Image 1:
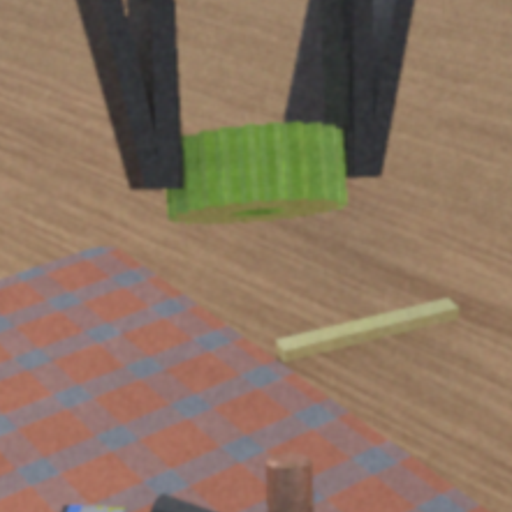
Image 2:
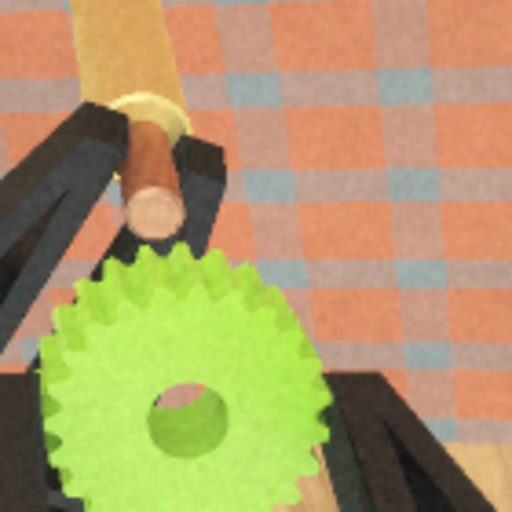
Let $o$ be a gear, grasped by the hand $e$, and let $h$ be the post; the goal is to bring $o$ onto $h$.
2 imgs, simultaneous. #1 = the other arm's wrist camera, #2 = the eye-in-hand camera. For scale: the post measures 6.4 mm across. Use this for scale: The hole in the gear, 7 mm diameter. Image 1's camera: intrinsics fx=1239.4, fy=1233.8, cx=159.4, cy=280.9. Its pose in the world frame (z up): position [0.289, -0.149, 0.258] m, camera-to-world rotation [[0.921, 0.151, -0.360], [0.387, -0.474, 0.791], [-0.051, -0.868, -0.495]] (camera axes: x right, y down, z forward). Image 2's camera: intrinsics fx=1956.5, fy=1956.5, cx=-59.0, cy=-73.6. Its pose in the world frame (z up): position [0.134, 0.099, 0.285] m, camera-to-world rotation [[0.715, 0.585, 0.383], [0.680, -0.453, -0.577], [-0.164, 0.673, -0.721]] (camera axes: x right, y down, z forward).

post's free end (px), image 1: (288, 458)
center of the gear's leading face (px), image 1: (257, 212)
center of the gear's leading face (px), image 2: (171, 372)
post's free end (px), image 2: (155, 216)
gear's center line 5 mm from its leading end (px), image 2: (179, 396)
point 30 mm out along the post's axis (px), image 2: (185, 376)
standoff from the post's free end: 33.7 mm
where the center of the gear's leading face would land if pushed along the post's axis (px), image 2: (139, 192)
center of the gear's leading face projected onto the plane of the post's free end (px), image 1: (267, 455)
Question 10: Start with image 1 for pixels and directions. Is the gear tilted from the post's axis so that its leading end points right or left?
right
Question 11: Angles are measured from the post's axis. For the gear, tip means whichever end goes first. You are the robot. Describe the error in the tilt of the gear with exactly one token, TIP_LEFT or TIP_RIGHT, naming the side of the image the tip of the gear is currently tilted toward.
TIP_RIGHT
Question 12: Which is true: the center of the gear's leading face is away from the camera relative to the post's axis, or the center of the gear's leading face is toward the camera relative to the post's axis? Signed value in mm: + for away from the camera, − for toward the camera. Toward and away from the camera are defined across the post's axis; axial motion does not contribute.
+1.8
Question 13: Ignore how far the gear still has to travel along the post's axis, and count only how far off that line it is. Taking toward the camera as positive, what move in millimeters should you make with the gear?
1.8 mm
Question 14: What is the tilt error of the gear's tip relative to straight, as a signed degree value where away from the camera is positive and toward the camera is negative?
-9°
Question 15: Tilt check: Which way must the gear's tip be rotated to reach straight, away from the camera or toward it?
The tip must be rotated 9° away from the camera.
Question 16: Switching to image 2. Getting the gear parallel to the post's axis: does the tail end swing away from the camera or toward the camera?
away
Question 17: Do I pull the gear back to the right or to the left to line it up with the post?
right
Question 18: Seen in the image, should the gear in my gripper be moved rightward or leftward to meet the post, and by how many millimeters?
Rightward, 1.1 mm
